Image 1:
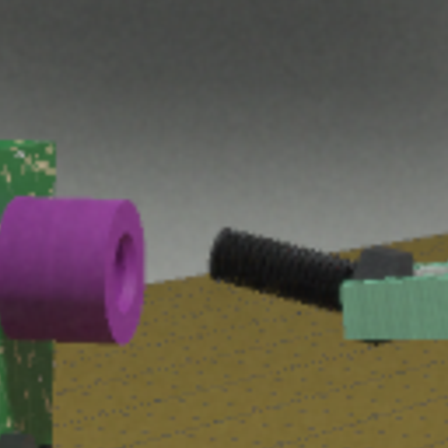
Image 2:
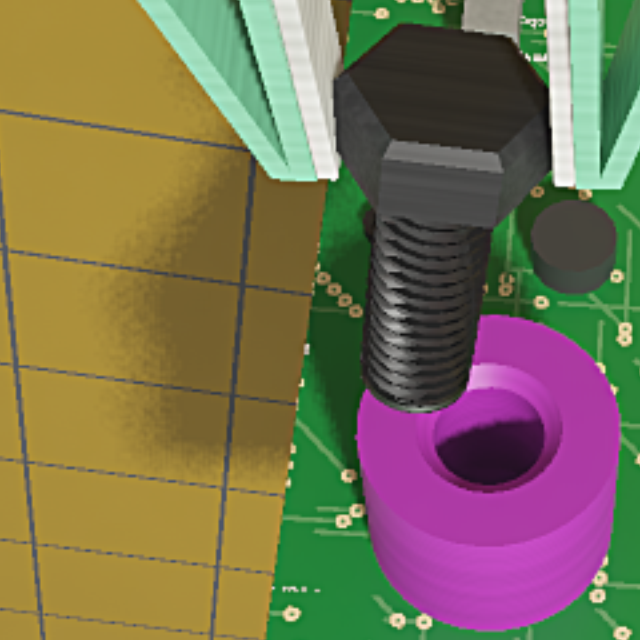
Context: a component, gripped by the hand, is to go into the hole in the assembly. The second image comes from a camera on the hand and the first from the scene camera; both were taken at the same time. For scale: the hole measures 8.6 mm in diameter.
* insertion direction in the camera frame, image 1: [-0.95, -0.01, 0.32]
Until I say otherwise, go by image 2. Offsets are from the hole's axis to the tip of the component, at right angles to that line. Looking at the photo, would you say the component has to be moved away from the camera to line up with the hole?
Yes
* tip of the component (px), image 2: [414, 374]
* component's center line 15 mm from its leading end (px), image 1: [318, 279]
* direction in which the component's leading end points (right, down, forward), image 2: [-0.16, 0.63, 0.76]
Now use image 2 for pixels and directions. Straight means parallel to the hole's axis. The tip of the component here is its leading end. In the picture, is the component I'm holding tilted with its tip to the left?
Yes
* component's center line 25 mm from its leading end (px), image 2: [447, 108]
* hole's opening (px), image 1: [125, 272]
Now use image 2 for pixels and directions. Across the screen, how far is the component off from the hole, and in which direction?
5.2 mm to the left
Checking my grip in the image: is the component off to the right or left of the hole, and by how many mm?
Left, 5.2 mm
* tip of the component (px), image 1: [219, 253]
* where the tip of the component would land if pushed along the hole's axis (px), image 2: [421, 454]
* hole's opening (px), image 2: [489, 427]
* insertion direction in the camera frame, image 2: [-0.05, 0.47, 0.88]
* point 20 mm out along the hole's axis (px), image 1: [265, 277]
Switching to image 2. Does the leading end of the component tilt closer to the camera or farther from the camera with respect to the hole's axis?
closer
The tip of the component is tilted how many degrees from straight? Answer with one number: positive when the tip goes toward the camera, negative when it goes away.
+10.7°
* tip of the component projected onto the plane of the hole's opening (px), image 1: [135, 250]
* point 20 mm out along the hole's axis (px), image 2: [485, 287]
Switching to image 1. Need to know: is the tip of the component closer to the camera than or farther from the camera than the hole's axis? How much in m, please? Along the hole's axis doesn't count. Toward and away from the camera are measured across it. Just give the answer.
farther, 0.0047 m
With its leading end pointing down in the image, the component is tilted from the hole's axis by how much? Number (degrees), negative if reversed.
-12.0
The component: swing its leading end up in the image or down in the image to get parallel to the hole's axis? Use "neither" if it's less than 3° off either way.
down
